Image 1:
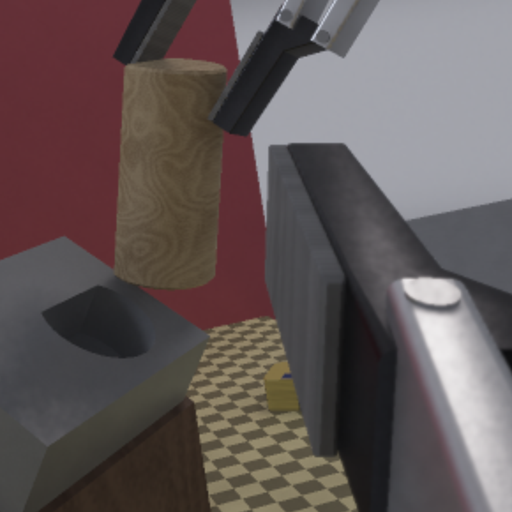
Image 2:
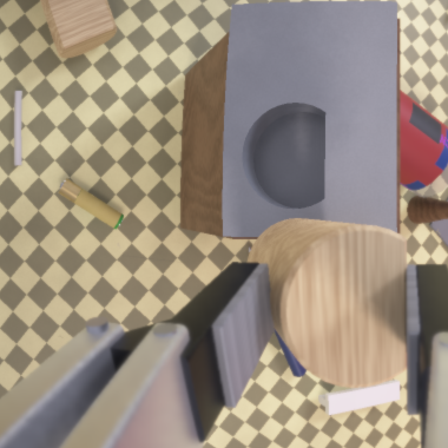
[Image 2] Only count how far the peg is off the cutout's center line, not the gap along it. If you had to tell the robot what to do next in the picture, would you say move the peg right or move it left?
I'd say move it left.

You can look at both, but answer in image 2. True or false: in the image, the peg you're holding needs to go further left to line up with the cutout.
True

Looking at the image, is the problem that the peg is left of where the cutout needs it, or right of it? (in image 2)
It's right of it.

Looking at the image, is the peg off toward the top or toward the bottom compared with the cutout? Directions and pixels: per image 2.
It's off toward the bottom of the image.

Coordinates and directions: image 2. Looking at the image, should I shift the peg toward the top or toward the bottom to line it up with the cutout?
Shift it toward the top of the image.

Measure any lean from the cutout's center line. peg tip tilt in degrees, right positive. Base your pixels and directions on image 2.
-19
